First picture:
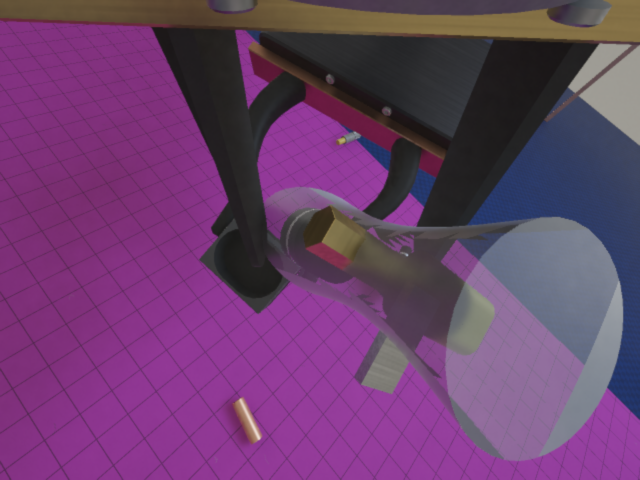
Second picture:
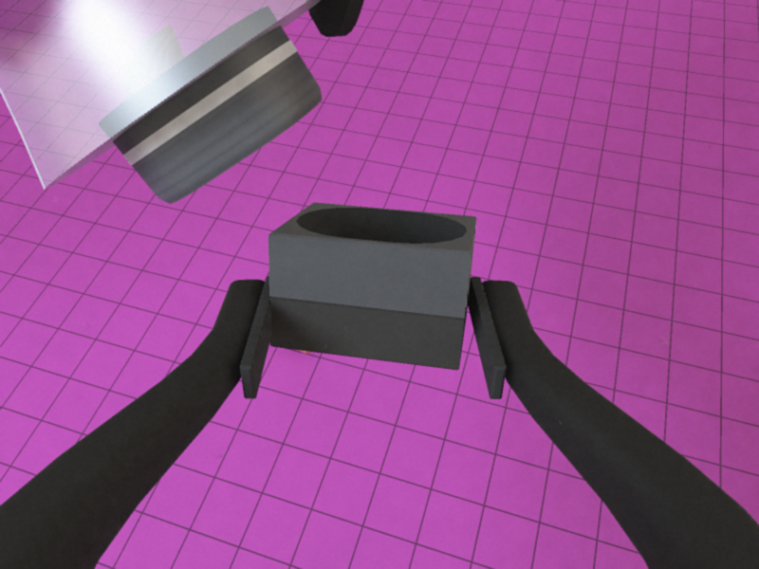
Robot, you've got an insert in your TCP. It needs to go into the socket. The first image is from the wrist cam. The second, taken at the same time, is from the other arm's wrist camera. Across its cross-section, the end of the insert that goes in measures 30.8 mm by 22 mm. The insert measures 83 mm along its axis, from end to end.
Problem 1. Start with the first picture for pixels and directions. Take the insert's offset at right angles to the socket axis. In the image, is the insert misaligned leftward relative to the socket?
No
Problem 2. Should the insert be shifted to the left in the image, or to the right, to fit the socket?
It should be shifted to the left.
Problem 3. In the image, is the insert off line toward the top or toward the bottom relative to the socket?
Toward the top
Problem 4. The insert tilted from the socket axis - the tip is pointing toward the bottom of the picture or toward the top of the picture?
up
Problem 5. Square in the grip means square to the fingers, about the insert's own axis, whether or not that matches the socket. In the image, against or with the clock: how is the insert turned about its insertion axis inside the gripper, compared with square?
with the clock
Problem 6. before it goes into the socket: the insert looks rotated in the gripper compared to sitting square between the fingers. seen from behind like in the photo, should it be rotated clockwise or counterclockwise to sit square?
counterclockwise
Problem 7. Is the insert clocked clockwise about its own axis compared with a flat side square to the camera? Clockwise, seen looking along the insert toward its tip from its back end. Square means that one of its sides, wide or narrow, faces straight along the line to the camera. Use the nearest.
yes
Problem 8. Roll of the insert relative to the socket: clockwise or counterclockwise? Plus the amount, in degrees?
counterclockwise, 10°
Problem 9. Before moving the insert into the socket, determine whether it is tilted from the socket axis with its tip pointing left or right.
left
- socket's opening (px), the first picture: (248, 263)
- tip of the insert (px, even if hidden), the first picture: (314, 240)
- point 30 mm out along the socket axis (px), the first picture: (221, 268)
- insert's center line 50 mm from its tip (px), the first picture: (403, 282)
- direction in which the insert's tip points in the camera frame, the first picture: [-0.46, -0.21, 0.86]
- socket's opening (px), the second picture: (381, 223)
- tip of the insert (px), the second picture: (244, 150)
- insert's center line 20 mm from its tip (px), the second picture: (160, 34)
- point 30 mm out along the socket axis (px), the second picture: (388, 69)
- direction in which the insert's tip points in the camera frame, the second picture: [0.53, 0.77, 0.37]
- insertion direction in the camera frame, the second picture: [-0.05, 0.94, 0.34]
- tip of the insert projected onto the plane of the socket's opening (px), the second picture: (247, 255)
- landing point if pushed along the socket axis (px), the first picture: (317, 241)
